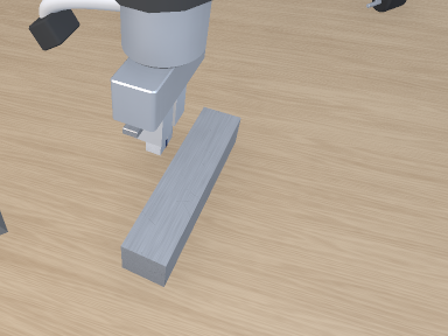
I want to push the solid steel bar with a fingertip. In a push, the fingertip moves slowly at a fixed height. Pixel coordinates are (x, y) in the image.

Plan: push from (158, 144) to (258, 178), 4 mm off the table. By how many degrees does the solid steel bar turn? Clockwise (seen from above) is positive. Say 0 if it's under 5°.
49
